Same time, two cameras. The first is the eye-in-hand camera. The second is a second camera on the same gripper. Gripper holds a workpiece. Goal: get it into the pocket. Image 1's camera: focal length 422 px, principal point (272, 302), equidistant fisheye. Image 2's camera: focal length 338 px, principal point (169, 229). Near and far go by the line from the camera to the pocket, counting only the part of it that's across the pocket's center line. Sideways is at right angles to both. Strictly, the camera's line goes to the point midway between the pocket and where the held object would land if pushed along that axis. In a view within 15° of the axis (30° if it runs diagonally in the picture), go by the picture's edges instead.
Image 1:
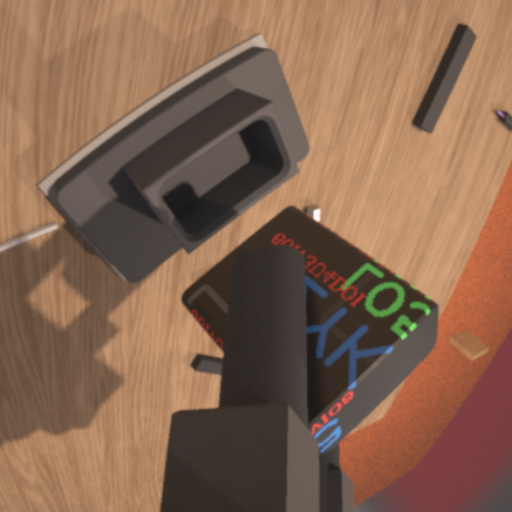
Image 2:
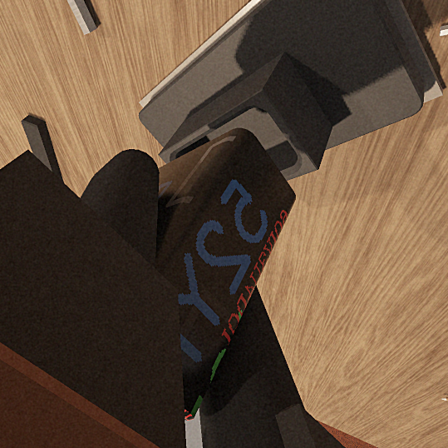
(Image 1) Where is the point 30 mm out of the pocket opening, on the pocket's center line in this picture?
(272, 212)

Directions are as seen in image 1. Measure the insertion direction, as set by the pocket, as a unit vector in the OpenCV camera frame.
[-0.54, -0.56, 0.62]

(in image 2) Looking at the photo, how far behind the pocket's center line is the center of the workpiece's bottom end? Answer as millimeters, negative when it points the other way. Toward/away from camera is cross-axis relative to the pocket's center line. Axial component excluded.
-20

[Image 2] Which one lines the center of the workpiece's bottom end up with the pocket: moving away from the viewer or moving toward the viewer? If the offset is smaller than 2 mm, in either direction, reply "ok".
Away

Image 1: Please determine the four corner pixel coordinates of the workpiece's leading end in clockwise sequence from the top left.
(178, 295), (292, 202), (309, 250), (211, 334)

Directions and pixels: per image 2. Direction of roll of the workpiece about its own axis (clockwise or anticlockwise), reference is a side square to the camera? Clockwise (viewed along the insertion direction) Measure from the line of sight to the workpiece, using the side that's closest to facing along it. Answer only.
Clockwise

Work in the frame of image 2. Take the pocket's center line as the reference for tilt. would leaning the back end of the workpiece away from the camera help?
no

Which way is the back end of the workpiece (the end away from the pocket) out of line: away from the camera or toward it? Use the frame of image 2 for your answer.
Away from the camera

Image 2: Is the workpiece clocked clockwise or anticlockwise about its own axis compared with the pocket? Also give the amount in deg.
1° clockwise

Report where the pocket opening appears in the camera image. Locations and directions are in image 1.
(228, 179)

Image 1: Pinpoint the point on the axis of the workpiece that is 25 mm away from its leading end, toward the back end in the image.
(298, 314)

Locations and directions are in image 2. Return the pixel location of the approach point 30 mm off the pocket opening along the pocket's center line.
(199, 214)

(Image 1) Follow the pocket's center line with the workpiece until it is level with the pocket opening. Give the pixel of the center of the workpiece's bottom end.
(204, 224)

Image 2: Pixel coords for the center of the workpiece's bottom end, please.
(209, 187)

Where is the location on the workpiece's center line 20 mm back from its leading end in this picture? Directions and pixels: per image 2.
(176, 235)

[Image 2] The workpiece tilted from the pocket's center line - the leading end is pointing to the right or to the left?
Right

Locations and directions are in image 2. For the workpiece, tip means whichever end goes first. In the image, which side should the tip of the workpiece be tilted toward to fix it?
Left

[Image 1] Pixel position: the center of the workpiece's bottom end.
(249, 270)

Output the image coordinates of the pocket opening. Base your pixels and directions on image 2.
(228, 161)

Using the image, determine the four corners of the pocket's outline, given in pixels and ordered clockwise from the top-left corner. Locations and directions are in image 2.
(169, 158), (259, 105), (301, 165), (207, 201)

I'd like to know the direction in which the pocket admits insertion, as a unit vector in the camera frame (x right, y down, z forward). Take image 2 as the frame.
[0.44, -0.72, 0.54]

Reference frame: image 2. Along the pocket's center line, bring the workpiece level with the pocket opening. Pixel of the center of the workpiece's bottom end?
(246, 123)
